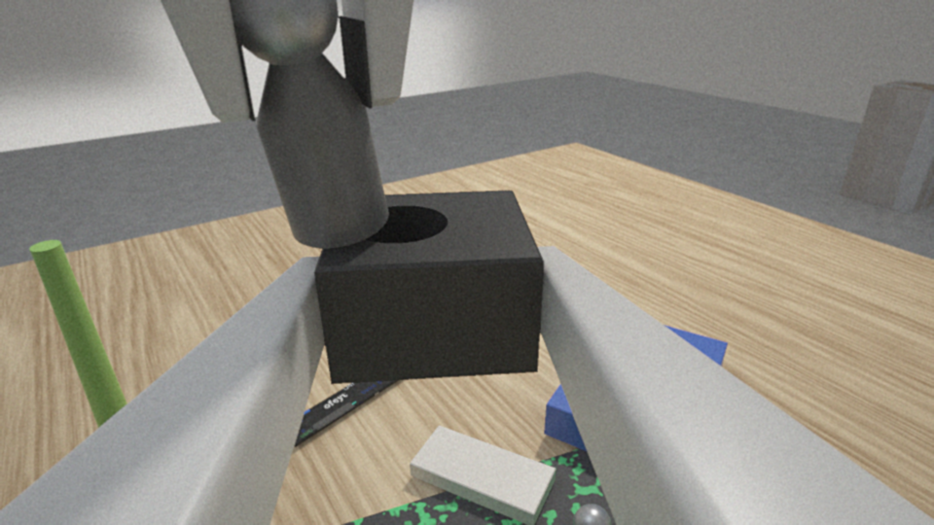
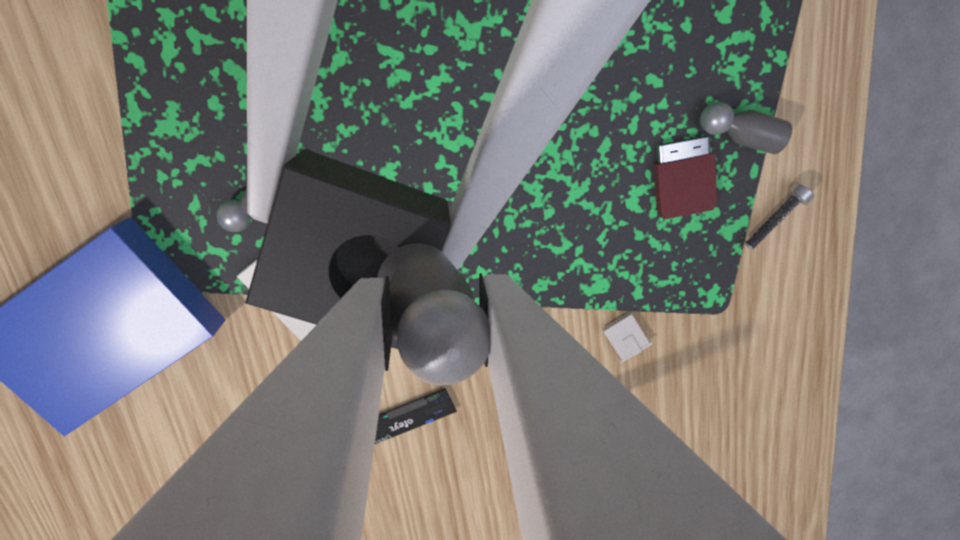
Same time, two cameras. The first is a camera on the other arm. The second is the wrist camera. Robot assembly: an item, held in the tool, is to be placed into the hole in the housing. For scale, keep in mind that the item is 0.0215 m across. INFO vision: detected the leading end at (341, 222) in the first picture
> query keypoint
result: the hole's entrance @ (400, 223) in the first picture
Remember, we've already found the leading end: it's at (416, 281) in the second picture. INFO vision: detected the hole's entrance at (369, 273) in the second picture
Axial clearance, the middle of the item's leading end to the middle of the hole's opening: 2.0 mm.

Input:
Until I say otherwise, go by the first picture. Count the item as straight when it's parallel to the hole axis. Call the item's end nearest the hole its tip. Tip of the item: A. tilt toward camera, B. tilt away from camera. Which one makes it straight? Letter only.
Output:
A
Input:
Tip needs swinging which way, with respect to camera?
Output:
Toward the camera.
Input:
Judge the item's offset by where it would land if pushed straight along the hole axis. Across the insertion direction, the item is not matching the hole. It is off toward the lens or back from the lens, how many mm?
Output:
Toward the lens, 1.5 mm.
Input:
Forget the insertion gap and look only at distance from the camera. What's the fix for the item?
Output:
Move it away from the camera.
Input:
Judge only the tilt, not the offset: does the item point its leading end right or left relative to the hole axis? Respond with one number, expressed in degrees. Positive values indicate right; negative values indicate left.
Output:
+7
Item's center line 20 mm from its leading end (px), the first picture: (318, 138)
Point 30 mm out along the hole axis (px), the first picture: (390, 89)
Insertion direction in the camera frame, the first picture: [0.01, 0.89, 0.46]
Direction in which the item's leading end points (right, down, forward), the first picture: [0.10, 0.80, 0.59]
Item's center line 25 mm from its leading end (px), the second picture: (430, 308)
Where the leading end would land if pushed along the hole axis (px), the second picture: (416, 278)
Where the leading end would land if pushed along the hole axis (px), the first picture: (342, 230)
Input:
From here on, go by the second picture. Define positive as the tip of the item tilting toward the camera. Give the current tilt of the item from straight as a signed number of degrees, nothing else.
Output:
-7
